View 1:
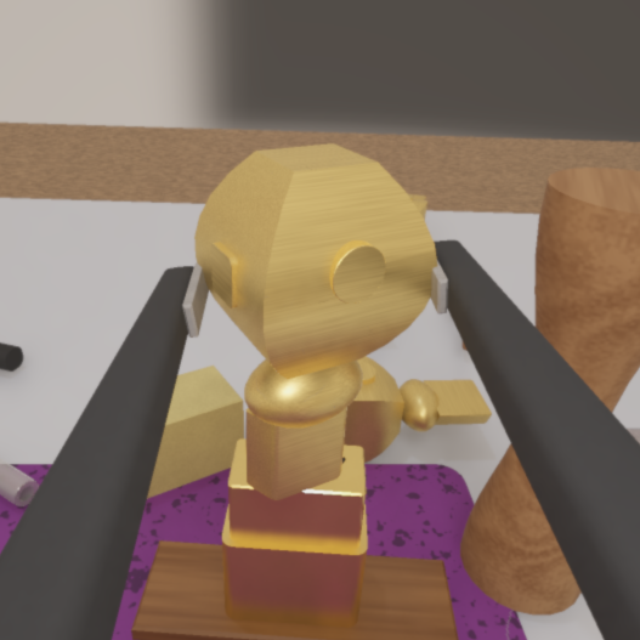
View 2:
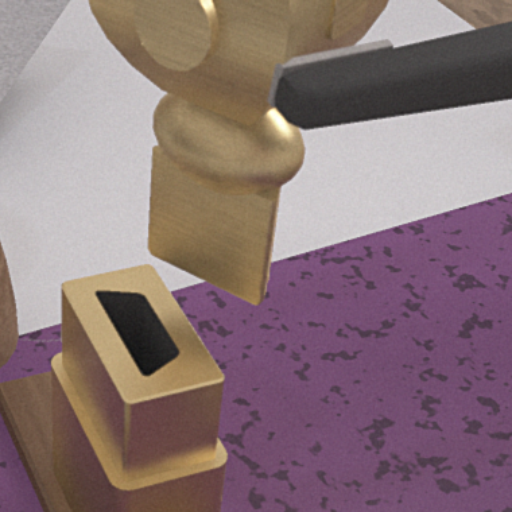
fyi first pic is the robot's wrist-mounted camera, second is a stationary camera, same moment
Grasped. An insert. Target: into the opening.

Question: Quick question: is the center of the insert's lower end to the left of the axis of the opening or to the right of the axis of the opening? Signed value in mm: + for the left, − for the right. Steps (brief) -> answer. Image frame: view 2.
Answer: Tip at [214, 269], opening at [139, 327]
Gap along the axis ≈ 8.5 mm
Pushed straight in, it lands at [210, 308]
Its miss has a component of 69.4 px to the right
Scale that way ≈ 5.76 px/mm
Offset = 69.4 / 5.76 = 12.0 mm
So: -12.0

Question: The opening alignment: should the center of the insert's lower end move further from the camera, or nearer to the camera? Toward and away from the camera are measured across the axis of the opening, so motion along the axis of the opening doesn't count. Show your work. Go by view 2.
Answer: View 2: tip at [214, 269], opening at [139, 327]
View 1: tip at [300, 478], opening at [298, 464]
Let g be the gap along the axis, d the offset away from view 2's camera, and s the offset to the right in view 2
s ≈ 12.0 mm
In view 2 it looks 10.5 mm out along the axis: 0.77 g + 0.64 d - 0.02 s = 10.5
In view 1 it looks -3.0 mm out along the axis: 0.74 g - 0.3 d - 0.6 s = -3.0
Solving: g = 8.4 mm, d = 6.7 mm
So: Nearer

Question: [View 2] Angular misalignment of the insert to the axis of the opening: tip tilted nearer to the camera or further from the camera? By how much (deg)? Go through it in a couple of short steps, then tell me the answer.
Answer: If it were straight, the insert would be seen about 53° from end-on
It's seen about 53° from end-on
Its upper end leans 53 - 53 = 0°
So: 0 degrees

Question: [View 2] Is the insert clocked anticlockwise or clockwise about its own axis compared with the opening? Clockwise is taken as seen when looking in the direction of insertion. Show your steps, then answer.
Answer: Across its tip, its midline runs from [162, 244] to [269, 295]
Matched to the opening, that would run from [189, 233] to [241, 308]
So it's rolled about 31° anticlockwise
So: Anticlockwise

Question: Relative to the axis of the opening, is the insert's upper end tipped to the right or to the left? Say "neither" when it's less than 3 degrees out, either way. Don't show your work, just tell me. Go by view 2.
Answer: neither

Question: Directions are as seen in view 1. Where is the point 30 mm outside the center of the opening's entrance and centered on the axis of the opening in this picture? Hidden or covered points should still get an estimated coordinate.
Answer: [302, 365]

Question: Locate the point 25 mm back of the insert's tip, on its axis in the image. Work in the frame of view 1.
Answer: [304, 388]

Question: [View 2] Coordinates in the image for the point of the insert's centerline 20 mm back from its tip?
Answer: [224, 168]

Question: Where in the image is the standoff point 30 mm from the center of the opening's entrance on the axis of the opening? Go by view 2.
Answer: [146, 179]

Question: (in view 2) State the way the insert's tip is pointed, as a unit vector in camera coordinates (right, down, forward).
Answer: [-0.03, 0.72, 0.69]

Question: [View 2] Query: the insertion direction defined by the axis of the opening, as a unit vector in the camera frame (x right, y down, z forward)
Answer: [-0.03, 0.72, 0.69]

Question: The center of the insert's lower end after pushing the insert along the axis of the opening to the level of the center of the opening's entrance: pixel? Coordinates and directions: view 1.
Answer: [299, 505]
